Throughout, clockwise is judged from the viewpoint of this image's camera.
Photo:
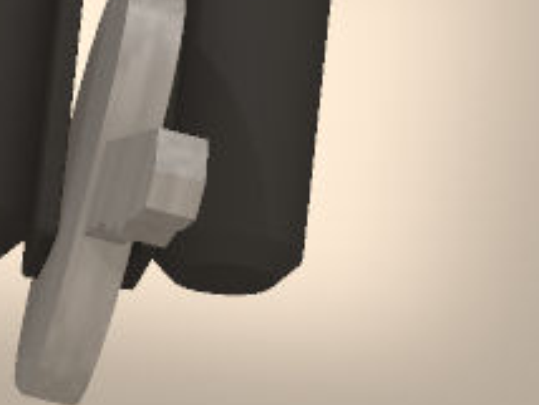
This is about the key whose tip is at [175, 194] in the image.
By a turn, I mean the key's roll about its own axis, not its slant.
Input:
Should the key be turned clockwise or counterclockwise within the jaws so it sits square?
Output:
counterclockwise
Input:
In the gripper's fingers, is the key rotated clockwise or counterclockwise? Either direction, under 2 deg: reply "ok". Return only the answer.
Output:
clockwise
